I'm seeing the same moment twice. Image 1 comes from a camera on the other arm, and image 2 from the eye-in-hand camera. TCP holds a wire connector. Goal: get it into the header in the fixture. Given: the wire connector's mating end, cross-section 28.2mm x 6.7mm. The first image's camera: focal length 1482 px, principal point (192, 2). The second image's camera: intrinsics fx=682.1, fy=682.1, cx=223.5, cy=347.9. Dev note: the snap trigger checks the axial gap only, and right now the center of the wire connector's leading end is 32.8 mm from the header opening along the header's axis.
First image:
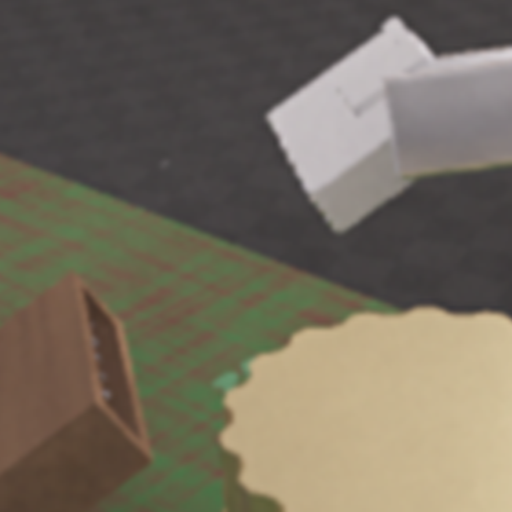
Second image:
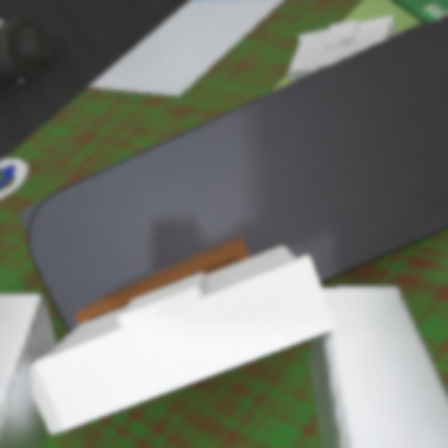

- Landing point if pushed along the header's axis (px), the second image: (201, 283)
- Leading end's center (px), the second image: (189, 310)
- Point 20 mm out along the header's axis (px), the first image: (237, 263)
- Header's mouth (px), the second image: (170, 306)
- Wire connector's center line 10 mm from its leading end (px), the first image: (364, 125)
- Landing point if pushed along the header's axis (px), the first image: (97, 325)
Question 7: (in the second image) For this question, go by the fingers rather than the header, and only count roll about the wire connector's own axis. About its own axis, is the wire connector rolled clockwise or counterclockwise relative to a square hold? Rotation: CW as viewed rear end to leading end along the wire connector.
Counterclockwise
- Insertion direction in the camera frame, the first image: [-0.79, 0.61, 0.05]
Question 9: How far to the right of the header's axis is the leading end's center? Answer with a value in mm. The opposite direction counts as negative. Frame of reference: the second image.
+5.4
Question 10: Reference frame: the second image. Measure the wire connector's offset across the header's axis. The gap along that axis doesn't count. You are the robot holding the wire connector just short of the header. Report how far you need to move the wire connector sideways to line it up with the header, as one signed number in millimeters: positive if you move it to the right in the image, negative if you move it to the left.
-5.4 mm
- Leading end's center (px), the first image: (300, 171)
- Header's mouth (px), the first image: (110, 359)
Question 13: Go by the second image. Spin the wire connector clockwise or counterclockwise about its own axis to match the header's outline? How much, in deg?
2° counterclockwise
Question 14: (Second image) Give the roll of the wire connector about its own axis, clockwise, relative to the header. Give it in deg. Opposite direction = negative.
+2
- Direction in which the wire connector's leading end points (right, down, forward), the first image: [-0.81, 0.59, 0.05]
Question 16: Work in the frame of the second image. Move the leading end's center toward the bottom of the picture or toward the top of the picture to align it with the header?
Down
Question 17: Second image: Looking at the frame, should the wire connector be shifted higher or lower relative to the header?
Lower
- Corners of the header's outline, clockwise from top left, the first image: (81, 285), (115, 322), (142, 444), (103, 403)
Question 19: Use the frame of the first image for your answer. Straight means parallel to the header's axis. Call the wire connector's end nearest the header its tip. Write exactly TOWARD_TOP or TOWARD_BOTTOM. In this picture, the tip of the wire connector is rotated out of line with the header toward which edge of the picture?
TOWARD_TOP
